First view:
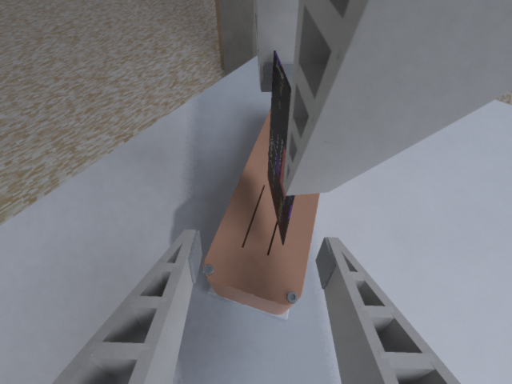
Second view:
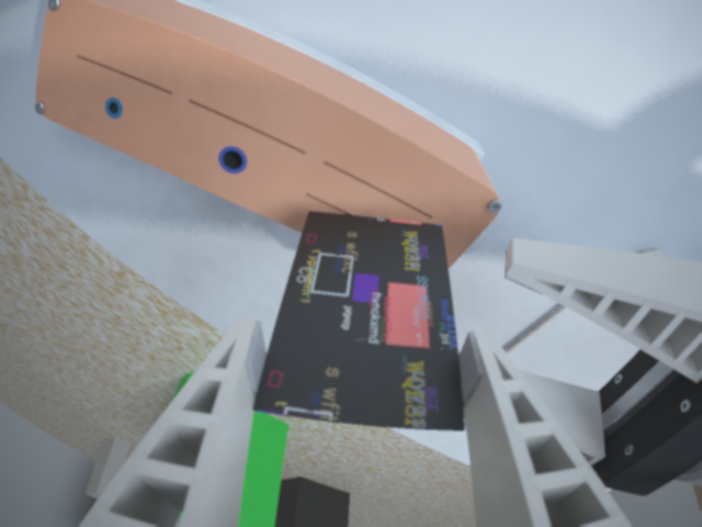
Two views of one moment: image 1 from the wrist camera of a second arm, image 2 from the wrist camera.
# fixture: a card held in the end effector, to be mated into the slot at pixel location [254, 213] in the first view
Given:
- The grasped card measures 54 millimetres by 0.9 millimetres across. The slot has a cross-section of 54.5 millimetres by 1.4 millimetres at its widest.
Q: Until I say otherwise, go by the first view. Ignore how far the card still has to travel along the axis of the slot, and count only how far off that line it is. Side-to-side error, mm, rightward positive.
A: 13.6 mm
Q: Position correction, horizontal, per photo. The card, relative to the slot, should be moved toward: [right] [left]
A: Left
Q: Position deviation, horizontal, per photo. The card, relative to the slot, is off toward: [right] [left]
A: Right
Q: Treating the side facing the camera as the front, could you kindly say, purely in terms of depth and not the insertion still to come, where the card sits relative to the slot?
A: In front of it
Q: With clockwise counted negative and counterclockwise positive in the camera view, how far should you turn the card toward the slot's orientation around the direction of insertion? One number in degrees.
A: -25°
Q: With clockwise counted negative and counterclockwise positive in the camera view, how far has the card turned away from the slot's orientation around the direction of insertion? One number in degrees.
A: +25°
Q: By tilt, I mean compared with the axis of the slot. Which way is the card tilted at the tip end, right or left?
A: Right
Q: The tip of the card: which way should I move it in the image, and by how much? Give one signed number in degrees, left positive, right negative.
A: 3°
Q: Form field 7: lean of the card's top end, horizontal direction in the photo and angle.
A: Left, 3°
